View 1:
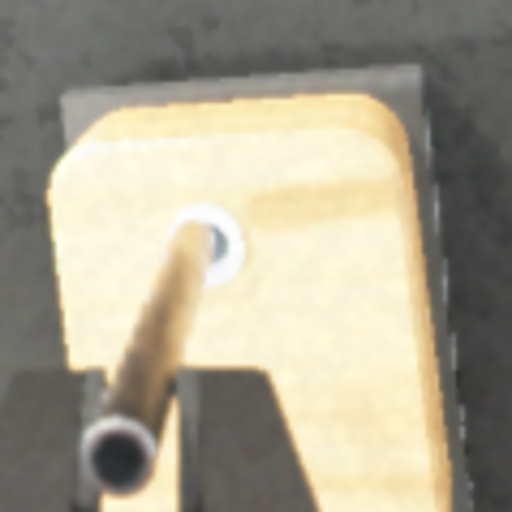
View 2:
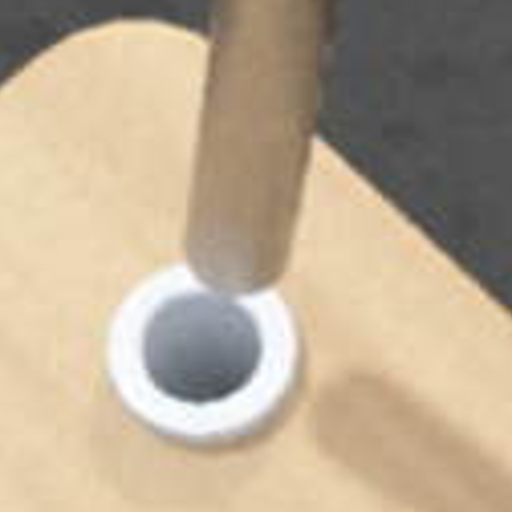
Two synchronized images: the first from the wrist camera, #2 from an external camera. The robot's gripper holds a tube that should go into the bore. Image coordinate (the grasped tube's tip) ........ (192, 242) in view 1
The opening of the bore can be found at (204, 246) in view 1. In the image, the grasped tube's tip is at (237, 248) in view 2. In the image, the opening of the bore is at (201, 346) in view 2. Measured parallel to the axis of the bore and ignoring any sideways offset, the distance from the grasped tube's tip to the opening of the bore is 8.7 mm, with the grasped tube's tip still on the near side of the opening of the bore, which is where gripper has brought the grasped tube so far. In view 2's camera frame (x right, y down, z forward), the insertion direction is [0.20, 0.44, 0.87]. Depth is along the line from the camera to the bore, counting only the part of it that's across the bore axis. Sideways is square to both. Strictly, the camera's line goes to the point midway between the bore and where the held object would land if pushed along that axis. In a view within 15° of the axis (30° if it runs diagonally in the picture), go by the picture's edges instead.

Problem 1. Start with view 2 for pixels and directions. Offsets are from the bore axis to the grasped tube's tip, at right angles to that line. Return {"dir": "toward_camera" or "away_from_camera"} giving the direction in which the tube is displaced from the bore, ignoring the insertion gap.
{"dir": "away_from_camera"}
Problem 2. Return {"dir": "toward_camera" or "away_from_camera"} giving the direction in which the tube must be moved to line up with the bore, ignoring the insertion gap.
{"dir": "toward_camera"}
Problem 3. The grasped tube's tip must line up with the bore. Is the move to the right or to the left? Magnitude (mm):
Left, 3.2 mm
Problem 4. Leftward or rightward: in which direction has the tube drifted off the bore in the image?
Rightward
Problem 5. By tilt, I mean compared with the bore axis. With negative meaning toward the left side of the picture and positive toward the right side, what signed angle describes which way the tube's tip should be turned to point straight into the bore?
+8°
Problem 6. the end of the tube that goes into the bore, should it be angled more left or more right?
right
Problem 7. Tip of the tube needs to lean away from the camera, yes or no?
No
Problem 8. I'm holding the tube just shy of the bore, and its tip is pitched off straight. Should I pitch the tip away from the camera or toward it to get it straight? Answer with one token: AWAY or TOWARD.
TOWARD
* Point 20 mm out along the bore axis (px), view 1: (178, 299)
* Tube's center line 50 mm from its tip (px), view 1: (154, 354)
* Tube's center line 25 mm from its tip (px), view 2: (269, 47)
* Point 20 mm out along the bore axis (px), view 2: (167, 196)
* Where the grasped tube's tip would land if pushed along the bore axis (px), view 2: (249, 312)
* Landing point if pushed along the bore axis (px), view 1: (203, 221)
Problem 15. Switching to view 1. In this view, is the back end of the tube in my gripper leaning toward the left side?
No
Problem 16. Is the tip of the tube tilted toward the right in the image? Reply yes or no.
no
